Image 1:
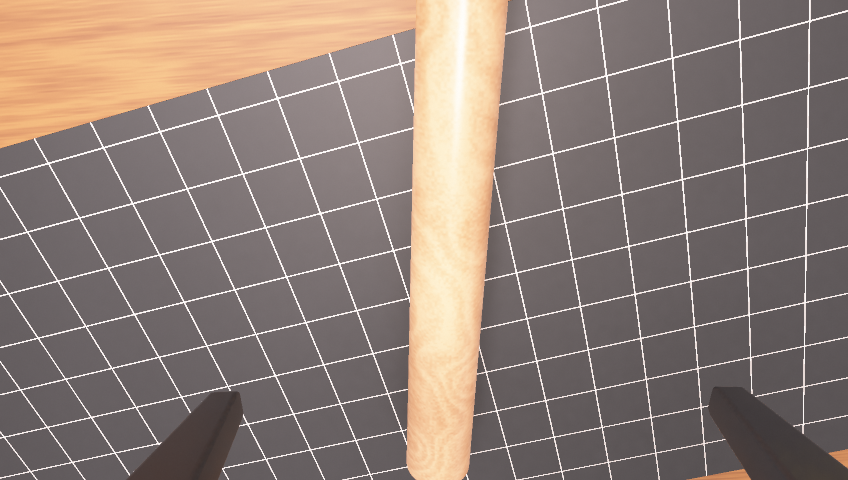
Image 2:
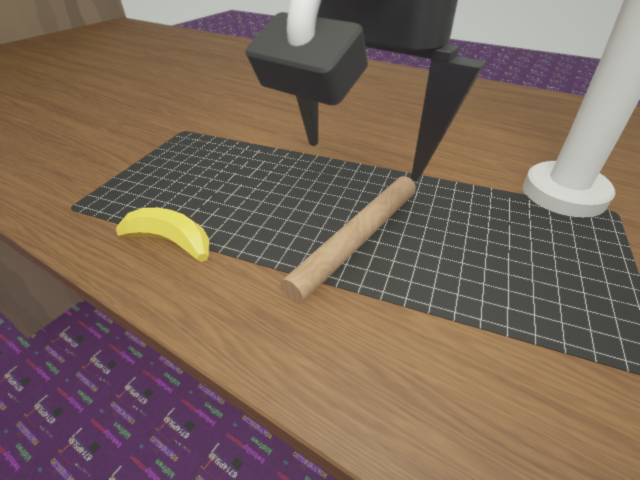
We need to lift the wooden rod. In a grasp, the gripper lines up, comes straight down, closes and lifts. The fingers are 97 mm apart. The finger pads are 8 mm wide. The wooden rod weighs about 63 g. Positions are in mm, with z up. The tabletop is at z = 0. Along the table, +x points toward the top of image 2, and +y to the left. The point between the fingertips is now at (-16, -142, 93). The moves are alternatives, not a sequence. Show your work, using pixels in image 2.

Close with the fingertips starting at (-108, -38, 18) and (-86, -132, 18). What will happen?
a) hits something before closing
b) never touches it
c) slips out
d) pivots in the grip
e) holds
Open fingertips: (237, 298) and (350, 278)
Their height above the table: 18 mm
Way in: clear.
The fingers overlap it by 8 mm from their tips.
They meet a corner or a slope.
That's too steep for friction to hold.
Answer: c

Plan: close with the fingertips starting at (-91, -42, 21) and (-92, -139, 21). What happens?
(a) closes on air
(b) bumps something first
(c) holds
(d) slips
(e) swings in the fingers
Open fingertips: (244, 281) and (358, 281)
Their height above the table: 21 mm
Way in: clear.
The fingers overlap it by 5 mm from their tips.
They meet a corner or a slope.
That's too steep for friction to hold.
Answer: d

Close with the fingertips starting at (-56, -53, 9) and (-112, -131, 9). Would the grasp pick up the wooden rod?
Open fingertips: (263, 261) and (351, 309)
Their height above the table: 9 mm
Way in: clear.
The fingers overlap it by 17 mm from their tips.
Width at the pads: 25 mm
Once gripped, the pads press on it head-on.
Weight: about 63 g
Center of mass: (357, 231), 85 mm horizontally from the middle of where it's gripped
The pads can hold that.
Answer: Yes

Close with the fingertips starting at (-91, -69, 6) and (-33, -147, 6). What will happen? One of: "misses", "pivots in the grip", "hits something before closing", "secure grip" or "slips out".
Open fingertips: (278, 292) and (361, 246)
Their height above the table: 6 mm
Way in: a finger hits the wooden rod at (360, 232).
Answer: hits something before closing
